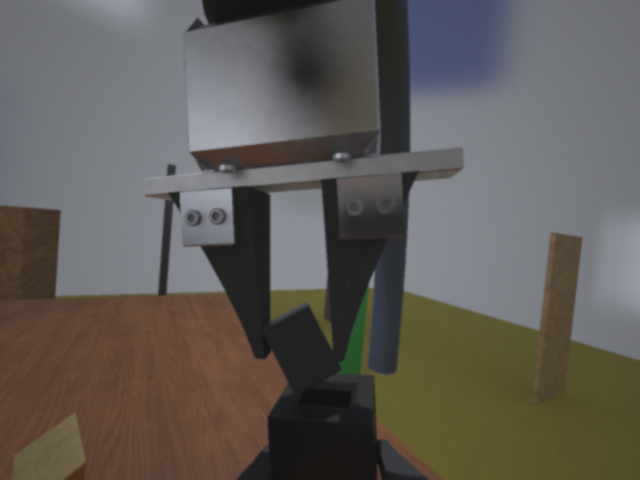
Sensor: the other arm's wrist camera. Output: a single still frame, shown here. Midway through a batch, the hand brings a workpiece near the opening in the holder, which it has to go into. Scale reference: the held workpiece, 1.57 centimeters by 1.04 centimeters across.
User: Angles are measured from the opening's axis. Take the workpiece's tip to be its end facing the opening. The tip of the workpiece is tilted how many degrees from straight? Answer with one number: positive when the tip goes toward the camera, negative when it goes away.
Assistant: +5°

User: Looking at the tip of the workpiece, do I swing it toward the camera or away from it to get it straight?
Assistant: Away

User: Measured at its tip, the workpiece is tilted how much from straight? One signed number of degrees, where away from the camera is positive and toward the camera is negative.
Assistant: -5°

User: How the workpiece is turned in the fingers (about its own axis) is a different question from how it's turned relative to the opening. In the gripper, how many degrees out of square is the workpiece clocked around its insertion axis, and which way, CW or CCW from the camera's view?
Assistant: 17° CCW

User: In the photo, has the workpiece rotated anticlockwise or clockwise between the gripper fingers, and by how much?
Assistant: It has rotated 17° anticlockwise between the fingers.

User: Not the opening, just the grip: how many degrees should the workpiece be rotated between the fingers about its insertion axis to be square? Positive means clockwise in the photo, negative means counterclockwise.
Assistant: 17°

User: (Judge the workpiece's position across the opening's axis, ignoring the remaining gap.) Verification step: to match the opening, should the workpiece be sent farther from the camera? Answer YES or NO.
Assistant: YES

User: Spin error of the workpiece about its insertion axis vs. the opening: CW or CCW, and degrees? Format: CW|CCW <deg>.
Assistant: CCW 17

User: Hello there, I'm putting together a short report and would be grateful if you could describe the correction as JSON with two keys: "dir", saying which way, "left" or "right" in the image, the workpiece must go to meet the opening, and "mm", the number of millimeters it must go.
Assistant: {"dir": "right", "mm": 2}

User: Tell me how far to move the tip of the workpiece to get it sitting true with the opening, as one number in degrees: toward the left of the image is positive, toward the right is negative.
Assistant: 25°

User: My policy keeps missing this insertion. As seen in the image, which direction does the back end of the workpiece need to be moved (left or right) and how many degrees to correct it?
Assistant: Right, 25 degrees

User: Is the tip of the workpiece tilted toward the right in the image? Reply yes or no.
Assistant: yes
